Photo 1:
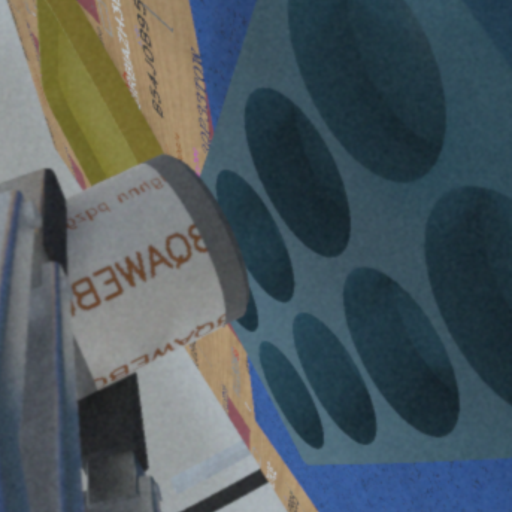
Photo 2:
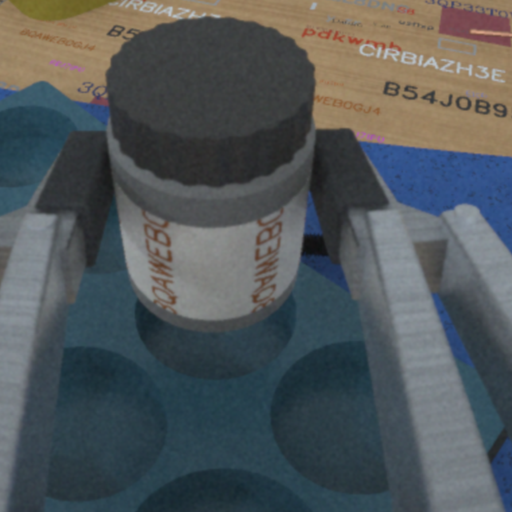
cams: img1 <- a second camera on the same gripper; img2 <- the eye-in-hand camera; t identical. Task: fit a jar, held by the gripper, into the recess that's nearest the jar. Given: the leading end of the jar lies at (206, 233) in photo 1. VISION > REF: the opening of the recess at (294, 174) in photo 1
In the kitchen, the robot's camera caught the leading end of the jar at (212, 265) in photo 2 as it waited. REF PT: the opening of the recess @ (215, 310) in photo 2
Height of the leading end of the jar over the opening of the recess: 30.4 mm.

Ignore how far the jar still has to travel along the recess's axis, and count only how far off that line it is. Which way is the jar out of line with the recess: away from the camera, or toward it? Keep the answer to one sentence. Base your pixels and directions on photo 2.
It is out of line toward the camera.
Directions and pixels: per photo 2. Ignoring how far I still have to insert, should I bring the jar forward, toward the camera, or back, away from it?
I should bring it back.
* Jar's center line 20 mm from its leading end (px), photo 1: (134, 268)
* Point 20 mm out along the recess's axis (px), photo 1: (230, 205)
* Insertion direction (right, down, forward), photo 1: [0.89, -0.44, 0.08]
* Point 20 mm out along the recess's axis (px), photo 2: (215, 271)
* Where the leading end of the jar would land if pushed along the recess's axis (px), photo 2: (214, 326)
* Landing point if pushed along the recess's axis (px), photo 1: (307, 183)
